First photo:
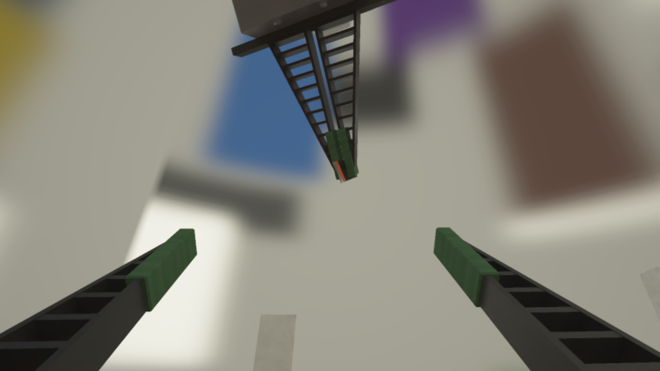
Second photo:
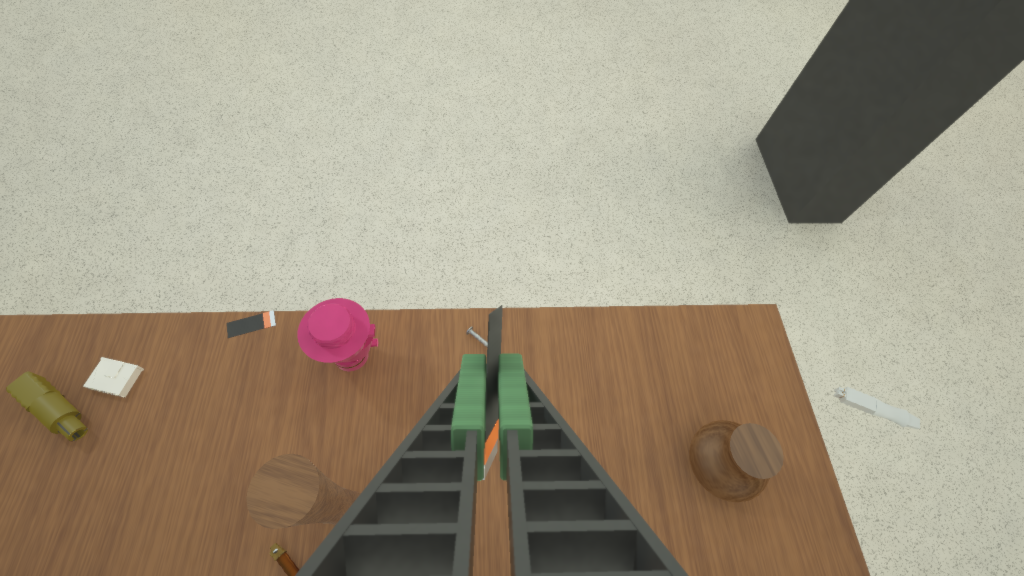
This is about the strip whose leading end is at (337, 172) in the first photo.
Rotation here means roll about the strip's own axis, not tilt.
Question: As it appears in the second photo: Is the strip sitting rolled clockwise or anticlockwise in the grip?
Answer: Clockwise
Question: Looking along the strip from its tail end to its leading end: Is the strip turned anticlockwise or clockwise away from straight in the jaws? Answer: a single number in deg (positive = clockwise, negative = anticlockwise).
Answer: +12
